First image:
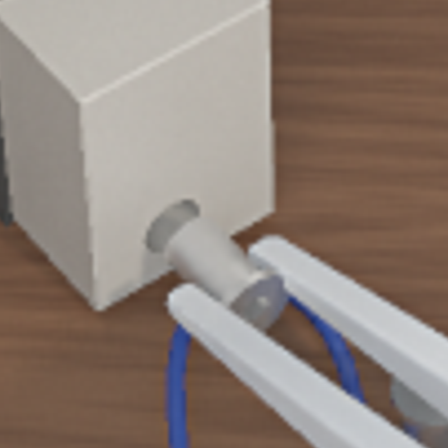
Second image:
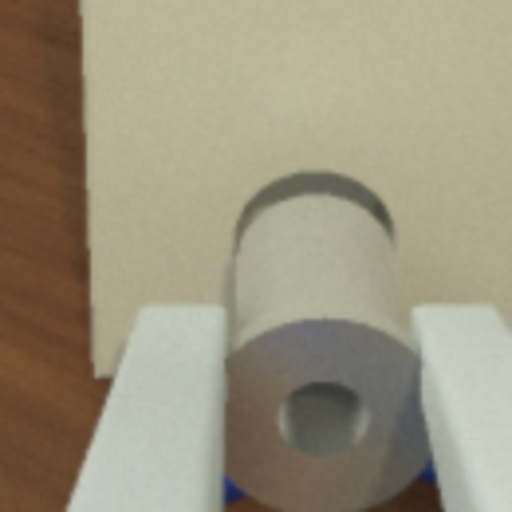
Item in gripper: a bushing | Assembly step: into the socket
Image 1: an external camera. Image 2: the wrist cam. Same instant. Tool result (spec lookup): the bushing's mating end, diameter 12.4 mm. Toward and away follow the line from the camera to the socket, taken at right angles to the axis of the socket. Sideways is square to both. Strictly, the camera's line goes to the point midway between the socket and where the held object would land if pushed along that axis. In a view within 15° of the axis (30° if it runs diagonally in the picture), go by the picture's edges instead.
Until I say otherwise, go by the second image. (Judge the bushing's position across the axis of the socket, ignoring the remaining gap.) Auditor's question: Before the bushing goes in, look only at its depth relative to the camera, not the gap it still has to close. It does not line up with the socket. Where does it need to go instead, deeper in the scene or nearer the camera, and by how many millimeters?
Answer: Deeper in the scene, 2 mm
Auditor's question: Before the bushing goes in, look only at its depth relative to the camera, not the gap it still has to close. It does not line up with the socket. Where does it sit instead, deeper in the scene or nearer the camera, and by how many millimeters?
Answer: Nearer the camera, 2 mm
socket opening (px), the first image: (172, 226)
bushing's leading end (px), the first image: (190, 241)
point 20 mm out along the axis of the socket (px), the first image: (232, 290)
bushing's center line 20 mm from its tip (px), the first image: (251, 305)
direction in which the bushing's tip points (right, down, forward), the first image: [-0.59, -0.62, 0.51]
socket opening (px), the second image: (314, 242)
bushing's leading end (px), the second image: (315, 263)
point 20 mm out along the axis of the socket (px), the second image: (321, 380)
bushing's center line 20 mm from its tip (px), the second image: (322, 409)
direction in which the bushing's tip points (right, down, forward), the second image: [0.00, -0.44, 0.90]
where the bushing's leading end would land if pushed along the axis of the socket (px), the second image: (313, 222)
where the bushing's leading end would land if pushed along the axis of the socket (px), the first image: (171, 220)
